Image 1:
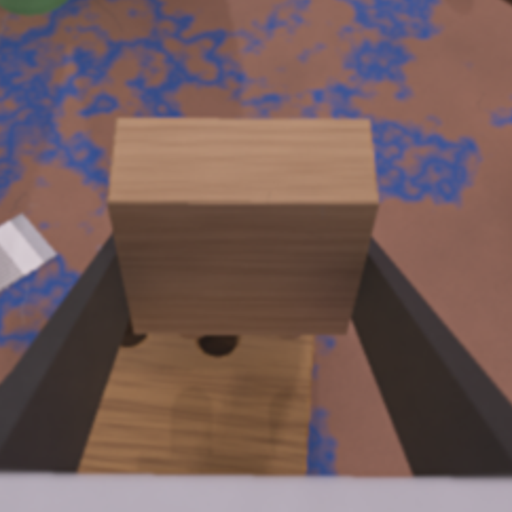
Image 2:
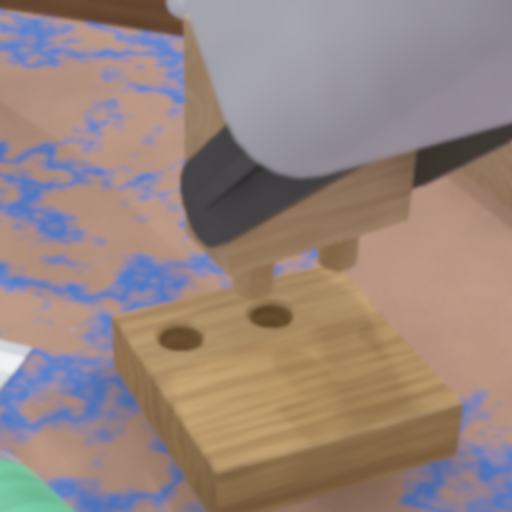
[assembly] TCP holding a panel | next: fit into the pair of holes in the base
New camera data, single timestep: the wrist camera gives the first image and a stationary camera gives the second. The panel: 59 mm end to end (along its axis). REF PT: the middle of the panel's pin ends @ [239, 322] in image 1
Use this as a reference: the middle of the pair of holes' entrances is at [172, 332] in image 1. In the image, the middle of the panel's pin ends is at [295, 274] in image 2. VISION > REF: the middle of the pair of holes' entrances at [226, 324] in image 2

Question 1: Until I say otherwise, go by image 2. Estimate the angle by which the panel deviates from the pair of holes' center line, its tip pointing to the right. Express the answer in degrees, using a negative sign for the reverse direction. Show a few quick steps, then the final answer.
Tip at [295, 274]
10 mm back along its center line: [297, 234]
If it were straight, that would be at [297, 234]
The difference has a component of 0.4 px to the right
At about 4.81 px/mm, that's 0.4 / 4.81 = 0.1 mm
Its top leans asin(0.1 / 10) = 1° that way, so its tip points to the left
=> -1
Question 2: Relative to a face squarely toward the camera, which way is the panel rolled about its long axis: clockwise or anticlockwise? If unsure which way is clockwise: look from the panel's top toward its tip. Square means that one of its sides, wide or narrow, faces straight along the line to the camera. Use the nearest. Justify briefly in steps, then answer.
Across its tip, its midline runs from [235, 293] to [353, 256]
Square to the camera, that would run from [225, 270] to [365, 278]
So it's rolled about 34° anticlockwise
=> anticlockwise
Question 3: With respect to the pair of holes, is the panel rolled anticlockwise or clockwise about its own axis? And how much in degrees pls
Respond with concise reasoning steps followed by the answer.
Across its tip, its midline runs from [235, 293] to [353, 256]
Matched to the pair of holes, that would run from [231, 289] to [357, 259]
So it's rolled about 6° anticlockwise
=> anticlockwise, 6 deg
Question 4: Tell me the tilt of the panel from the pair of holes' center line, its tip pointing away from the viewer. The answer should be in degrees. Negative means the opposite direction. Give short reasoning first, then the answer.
Tip at [295, 274]
10 mm back along its center line: [297, 234]
If it were straight, that would be at [297, 234]
The difference has a component of 0.7 px toward the viewer
At about 2.52 px/mm, that's 0.7 / 2.52 = 0.3 mm
Its top leans asin(0.3 / 10) = 2° that way, so its tip points away from the viewer
=> 2
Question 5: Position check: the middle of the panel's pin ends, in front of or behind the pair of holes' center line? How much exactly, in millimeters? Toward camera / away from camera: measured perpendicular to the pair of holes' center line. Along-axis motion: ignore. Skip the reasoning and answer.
behind, 6.1 mm
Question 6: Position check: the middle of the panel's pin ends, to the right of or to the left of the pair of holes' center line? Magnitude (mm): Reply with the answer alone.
right, 14.3 mm
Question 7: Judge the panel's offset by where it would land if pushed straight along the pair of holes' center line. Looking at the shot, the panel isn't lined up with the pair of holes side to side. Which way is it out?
Right
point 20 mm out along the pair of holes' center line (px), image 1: [168, 287]
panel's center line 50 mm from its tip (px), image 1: [242, 190]
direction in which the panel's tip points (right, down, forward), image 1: [0.00, 0.55, 0.84]
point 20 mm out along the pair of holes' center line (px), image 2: [227, 244]
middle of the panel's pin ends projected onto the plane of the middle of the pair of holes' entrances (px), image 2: [293, 310]
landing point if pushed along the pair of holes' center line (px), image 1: [239, 341]
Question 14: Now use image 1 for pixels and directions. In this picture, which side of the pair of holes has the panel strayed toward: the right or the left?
It has strayed toward the right.
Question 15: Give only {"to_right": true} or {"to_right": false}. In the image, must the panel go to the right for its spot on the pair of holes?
{"to_right": false}
